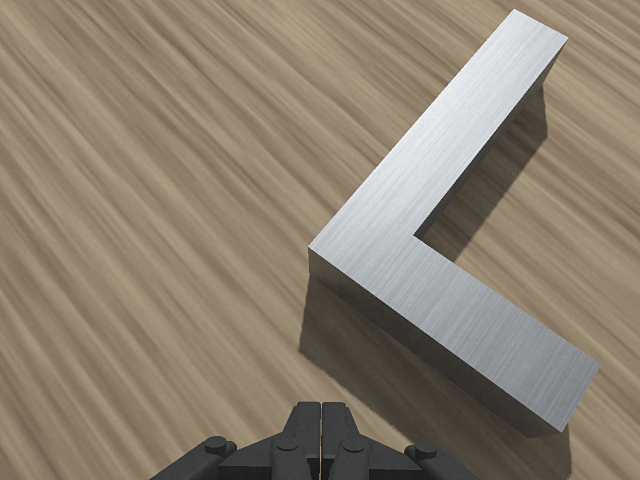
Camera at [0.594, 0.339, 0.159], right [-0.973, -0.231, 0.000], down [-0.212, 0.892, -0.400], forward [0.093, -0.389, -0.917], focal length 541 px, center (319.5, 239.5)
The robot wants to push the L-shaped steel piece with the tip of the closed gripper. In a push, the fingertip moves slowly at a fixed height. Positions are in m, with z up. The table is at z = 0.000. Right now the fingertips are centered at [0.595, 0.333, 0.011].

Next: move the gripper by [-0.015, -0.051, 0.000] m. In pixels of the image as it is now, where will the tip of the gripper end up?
[411, 276]

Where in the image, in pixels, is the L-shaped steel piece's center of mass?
[451, 209]

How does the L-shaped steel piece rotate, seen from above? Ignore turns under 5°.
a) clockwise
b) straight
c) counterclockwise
b

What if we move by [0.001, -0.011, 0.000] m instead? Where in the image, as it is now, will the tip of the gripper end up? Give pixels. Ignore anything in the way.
[325, 403]
